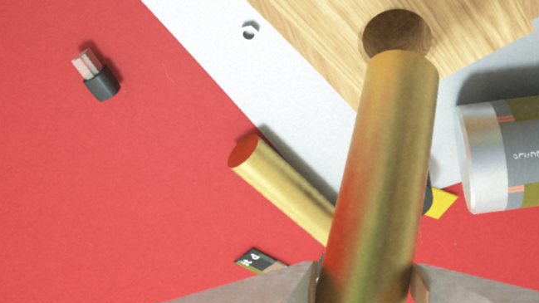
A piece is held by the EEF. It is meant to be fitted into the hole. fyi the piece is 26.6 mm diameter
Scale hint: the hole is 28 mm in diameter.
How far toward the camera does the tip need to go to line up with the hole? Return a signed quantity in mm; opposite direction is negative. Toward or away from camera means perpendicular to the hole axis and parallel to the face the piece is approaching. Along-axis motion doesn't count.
1.4
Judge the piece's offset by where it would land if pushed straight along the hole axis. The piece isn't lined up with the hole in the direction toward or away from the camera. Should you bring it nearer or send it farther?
Nearer
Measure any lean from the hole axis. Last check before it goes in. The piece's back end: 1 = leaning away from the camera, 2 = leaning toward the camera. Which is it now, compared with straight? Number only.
1
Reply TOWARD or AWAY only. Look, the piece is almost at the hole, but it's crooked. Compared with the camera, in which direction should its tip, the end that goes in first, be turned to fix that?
AWAY
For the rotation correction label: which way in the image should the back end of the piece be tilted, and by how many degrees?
Right, 15°
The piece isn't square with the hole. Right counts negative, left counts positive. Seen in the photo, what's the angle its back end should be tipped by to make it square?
-15°
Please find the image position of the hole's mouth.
[397, 42]
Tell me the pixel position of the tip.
[402, 75]
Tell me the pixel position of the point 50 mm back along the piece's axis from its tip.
[381, 197]
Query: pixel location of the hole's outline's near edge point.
[391, 11]
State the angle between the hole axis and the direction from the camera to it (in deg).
30°
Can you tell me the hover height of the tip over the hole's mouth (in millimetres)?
21.8 mm
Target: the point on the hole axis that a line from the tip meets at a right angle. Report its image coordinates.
[403, 71]
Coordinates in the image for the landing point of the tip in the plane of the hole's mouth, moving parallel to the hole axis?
[397, 45]
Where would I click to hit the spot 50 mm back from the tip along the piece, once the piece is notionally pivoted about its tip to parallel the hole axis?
[419, 172]
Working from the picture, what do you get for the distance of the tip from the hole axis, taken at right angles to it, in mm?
1.5 mm
